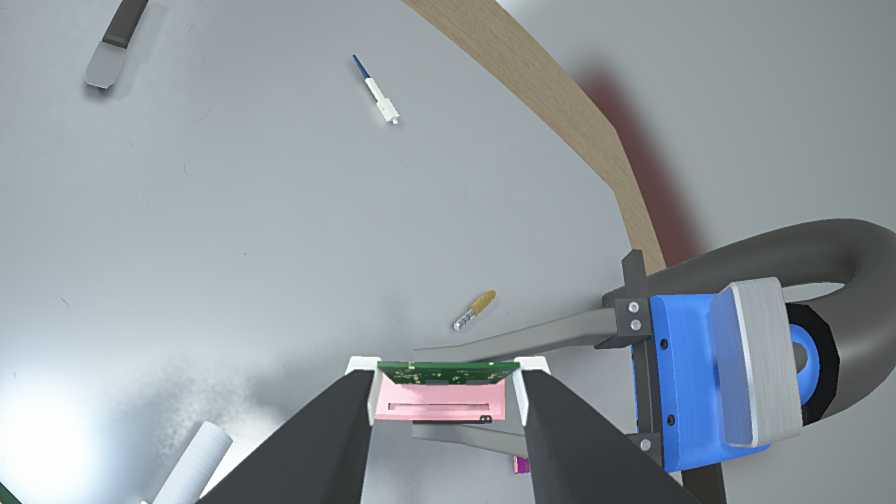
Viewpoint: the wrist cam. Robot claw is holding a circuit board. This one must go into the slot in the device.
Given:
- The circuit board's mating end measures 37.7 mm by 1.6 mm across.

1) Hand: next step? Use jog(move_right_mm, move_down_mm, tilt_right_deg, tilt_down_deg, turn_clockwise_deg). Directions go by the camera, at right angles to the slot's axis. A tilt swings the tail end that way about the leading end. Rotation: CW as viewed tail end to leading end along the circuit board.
jog(-2.6, 9.2, -1, 0, 0)

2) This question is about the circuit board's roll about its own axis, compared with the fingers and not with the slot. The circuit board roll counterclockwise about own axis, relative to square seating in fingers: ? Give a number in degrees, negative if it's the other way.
0

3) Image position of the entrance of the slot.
(438, 407)

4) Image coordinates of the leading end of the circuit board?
(445, 382)

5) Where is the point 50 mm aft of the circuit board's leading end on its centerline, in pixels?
(448, 365)

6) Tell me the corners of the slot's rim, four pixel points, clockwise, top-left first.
(388, 403), (489, 403), (489, 410), (387, 409)

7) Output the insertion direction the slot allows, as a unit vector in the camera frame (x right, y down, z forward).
[0.00, 0.39, 0.92]

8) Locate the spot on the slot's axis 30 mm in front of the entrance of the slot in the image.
(436, 403)

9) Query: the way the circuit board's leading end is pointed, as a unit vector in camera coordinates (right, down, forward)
[-0.02, 0.38, 0.92]

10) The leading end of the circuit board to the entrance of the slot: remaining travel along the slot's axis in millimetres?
Can't tell exactly from nearly end-on: about 0 to 9 mm. A look from the side would help.

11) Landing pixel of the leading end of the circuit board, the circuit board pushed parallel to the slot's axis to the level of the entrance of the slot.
(445, 384)

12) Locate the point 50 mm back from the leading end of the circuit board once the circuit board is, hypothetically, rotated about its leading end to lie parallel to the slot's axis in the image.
(445, 364)

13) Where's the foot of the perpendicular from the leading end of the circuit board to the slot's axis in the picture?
(438, 406)

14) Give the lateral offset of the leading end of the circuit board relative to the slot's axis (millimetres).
9.5 mm
